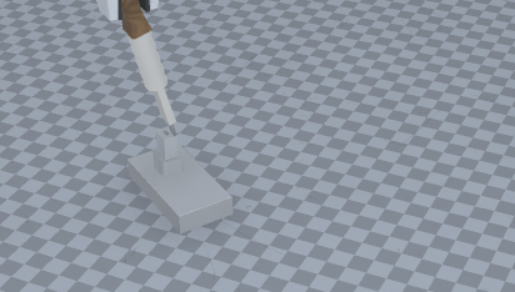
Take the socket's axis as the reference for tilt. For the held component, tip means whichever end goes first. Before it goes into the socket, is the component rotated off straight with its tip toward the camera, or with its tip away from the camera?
It's rotated with its tip away from the camera.

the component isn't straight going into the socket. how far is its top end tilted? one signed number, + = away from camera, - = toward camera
-12°

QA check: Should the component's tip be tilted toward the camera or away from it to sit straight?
The tip should be tilted 12° toward the camera.

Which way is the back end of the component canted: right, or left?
It's canted left.

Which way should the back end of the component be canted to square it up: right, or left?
It should be canted right.

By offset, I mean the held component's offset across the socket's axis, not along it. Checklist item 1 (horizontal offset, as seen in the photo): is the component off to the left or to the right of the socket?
Right

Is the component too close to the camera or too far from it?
Too close

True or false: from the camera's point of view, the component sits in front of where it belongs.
True
